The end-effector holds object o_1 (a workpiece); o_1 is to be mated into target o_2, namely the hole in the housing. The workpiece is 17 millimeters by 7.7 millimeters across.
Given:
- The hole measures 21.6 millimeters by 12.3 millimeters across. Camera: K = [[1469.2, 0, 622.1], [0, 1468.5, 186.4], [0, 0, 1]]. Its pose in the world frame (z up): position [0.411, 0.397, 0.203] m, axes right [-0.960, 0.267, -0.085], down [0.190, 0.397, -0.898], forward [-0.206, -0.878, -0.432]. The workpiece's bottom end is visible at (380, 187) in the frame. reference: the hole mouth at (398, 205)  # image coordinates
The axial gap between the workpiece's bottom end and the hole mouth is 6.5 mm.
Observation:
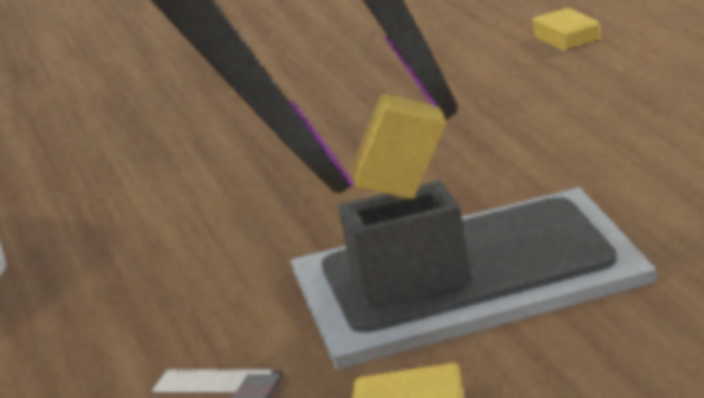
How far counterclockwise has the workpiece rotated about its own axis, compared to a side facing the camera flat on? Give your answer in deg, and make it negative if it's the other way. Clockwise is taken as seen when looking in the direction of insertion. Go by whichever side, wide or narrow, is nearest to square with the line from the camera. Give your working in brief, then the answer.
Across its lower end, its midline runs from (354, 181) to (406, 192)
Square to the camera, that would run from (354, 176) to (406, 198)
So it's rolled about 21° counterclockwise
So: 21
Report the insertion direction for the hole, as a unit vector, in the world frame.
[0.00, 0.00, -1.00]
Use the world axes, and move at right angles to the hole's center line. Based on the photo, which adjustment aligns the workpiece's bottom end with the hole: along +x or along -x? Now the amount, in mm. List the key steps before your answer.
Move right ≈ 4.0 mm, along [-1.00, 0.06, 0.00]
Move to the far side ≈ 0.3 mm, along [-0.06, -1.00, 0.00]
x: 4.0 × -1.0 + 0.3 × -0.06 = -4.0 mm
So: -x, 4.0 mm
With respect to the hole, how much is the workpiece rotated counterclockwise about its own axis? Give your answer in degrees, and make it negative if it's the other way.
-3
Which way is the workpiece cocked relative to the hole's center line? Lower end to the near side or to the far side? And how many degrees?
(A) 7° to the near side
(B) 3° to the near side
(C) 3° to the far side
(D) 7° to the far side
D
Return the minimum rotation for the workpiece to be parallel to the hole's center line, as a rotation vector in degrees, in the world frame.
[8, 28, 0]
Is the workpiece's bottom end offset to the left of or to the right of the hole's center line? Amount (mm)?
left, 4.0 mm
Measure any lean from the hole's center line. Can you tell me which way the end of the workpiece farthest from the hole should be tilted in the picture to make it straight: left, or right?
Left
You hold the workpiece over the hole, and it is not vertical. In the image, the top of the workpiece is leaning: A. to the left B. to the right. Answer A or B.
B
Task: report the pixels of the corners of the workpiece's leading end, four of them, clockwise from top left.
(352, 176), (404, 187), (408, 198), (355, 187)
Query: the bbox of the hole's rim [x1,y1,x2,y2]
[355, 188, 442, 224]
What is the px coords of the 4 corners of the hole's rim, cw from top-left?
(355, 206), (430, 188), (442, 205), (365, 224)
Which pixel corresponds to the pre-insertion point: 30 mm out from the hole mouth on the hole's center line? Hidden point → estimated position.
(381, 104)
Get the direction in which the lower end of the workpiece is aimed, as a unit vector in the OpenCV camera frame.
[-0.41, 0.82, 0.40]
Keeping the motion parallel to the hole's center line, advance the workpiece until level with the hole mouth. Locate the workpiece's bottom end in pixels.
(384, 208)
